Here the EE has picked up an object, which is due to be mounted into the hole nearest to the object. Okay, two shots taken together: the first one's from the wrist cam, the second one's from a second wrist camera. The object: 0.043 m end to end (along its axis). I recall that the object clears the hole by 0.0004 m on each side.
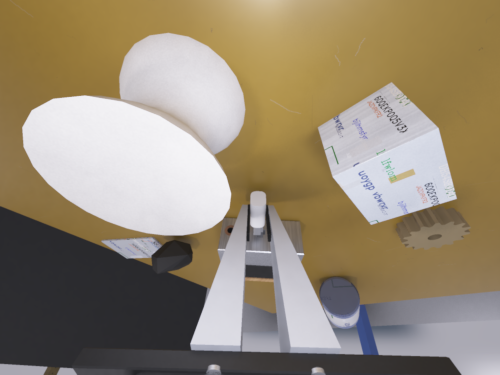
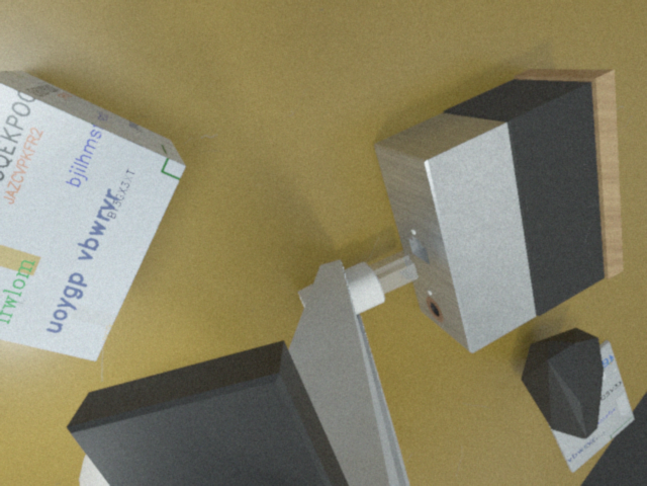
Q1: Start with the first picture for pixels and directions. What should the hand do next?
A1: Tilt the object's back end 6° toward the camera, pivoting on its tip. Turn it 2° clockwise, as seen from its back end. Move the object 2.4 mm right and 1.8 mm away from the camera. Then guide it straight in.
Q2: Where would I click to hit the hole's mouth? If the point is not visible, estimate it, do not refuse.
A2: [259, 231]
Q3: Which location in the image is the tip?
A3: [257, 230]
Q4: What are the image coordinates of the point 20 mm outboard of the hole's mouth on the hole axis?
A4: [260, 220]
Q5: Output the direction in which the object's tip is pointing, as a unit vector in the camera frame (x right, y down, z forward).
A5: [0.00, 0.74, 0.67]
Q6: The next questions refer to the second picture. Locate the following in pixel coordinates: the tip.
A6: [410, 264]
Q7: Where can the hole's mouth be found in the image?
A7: [419, 251]
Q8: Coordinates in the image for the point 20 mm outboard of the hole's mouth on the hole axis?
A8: [374, 274]
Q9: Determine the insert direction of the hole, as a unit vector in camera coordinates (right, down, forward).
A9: [0.88, -0.43, 0.20]
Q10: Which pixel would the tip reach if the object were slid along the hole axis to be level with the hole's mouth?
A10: [423, 257]
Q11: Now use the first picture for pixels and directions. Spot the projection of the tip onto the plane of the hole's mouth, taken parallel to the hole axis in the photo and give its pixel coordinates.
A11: [256, 233]
